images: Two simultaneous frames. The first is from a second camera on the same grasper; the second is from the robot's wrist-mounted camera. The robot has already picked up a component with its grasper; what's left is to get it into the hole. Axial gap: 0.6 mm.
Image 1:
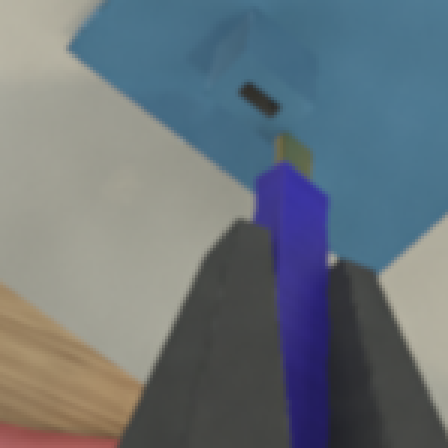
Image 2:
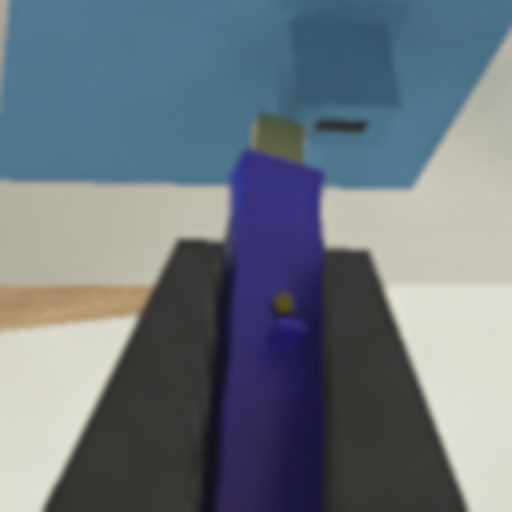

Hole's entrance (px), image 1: (259, 99)
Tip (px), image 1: (294, 144)
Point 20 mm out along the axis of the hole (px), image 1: (233, 244)
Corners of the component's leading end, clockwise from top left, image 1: (275, 136), (286, 130), (313, 152), (302, 158)
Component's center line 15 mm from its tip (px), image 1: (287, 275)
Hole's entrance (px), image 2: (340, 126)
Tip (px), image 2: (279, 122)
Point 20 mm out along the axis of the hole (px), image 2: (370, 361)
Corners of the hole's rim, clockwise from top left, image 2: (317, 118), (370, 120), (363, 133), (311, 131)
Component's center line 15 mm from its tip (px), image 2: (271, 280)
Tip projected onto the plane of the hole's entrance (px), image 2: (278, 116)
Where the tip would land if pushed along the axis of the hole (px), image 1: (294, 140)

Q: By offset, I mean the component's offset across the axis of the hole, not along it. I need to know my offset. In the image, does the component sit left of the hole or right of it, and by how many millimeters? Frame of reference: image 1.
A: Right of it, 5.1 mm

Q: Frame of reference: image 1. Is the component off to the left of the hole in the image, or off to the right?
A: It's off to the right.

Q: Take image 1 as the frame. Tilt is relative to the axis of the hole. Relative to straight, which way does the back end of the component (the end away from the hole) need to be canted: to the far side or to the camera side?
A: Camera side

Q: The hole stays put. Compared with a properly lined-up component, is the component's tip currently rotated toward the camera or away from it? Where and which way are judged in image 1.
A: The tip is rotated 11° toward the camera.

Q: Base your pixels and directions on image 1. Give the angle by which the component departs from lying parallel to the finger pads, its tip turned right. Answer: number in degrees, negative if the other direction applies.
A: 0

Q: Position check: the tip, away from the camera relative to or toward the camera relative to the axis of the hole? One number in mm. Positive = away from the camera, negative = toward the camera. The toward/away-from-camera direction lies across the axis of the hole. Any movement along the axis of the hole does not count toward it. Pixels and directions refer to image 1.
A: 5.1

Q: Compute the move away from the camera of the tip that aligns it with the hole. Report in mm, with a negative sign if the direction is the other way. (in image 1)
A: -5.1

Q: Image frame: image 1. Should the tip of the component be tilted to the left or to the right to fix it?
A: The tip should be tilted to the right.

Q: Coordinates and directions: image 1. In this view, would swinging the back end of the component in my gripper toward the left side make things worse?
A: No

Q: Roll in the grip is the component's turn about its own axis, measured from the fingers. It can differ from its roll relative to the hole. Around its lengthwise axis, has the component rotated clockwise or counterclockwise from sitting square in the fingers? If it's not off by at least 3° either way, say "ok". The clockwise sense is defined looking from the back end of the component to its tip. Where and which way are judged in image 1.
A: Clockwise

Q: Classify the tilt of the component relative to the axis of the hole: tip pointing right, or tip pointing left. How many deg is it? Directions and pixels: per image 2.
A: Right, 6°
